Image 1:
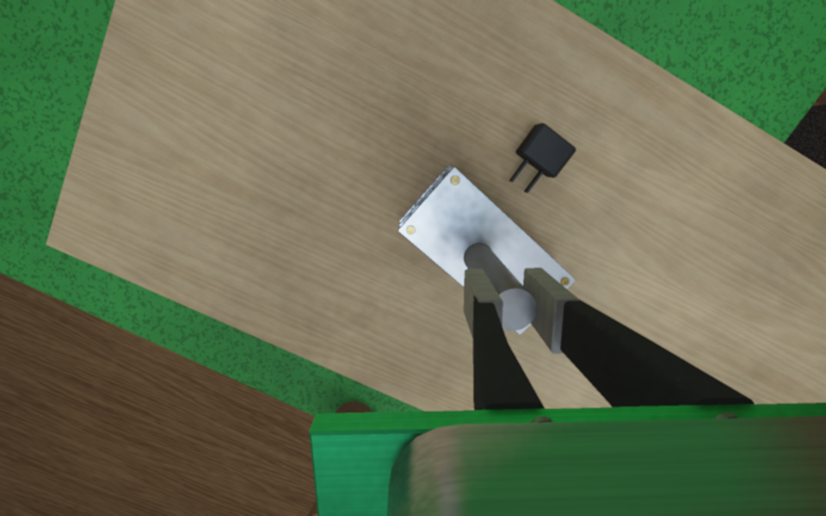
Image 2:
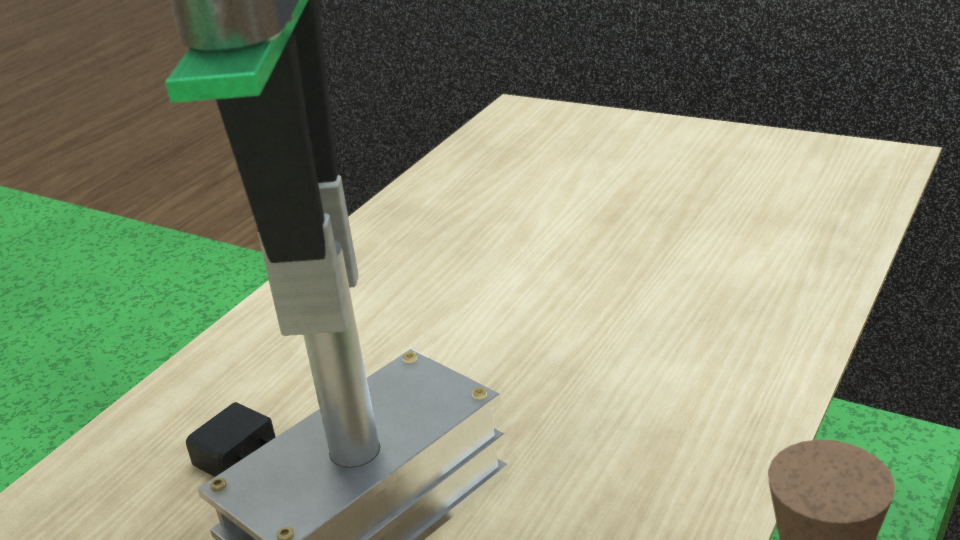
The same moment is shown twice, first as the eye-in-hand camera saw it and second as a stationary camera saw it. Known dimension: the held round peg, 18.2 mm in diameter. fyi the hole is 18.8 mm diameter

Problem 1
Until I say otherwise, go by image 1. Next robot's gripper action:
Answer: It's lined up and straight, so slide it straight in.
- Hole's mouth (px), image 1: (478, 257)
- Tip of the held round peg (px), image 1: (478, 257)
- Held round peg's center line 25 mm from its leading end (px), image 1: (486, 269)
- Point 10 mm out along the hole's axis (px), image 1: (481, 262)
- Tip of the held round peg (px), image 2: (354, 449)
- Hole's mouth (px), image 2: (354, 450)
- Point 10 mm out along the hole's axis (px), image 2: (350, 428)
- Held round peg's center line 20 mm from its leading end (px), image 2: (345, 406)
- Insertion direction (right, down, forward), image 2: [0.10, 0.85, 0.52]
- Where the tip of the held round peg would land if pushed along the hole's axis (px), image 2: (354, 450)
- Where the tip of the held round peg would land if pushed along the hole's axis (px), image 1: (478, 257)
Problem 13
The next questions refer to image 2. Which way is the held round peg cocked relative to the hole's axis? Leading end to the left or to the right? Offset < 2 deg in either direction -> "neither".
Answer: neither
